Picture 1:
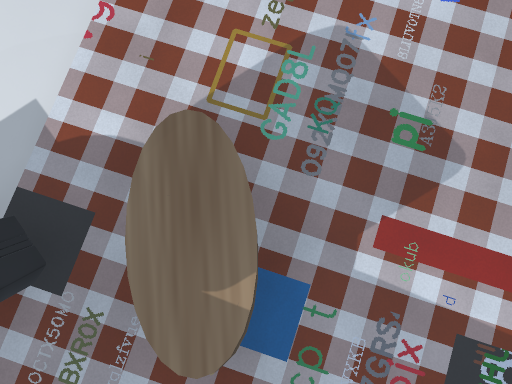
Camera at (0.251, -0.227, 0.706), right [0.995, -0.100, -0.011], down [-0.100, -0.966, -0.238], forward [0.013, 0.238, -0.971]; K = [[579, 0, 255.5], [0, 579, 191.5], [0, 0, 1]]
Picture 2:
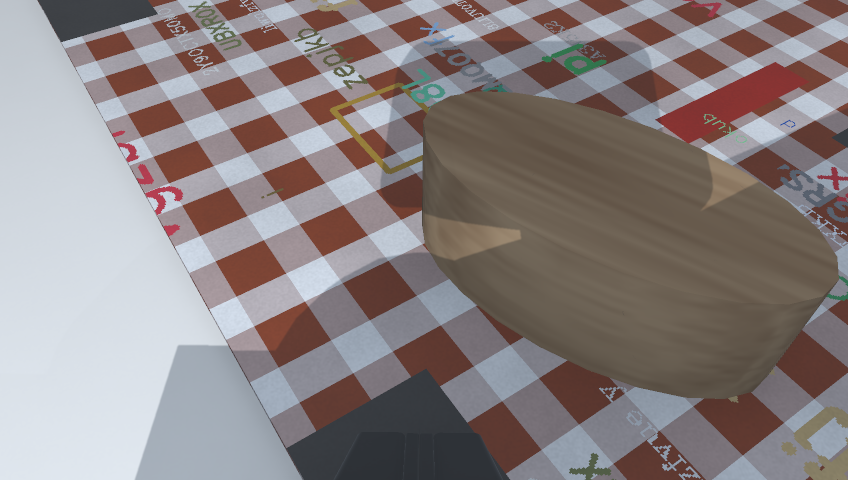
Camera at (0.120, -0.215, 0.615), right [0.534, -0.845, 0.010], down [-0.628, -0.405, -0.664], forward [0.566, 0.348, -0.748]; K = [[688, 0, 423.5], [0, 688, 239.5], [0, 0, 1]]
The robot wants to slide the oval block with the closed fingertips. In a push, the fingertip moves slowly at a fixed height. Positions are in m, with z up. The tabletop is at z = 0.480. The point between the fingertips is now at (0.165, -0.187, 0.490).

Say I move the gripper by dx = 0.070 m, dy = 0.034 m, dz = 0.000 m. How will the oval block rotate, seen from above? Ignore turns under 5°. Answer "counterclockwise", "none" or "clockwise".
clockwise
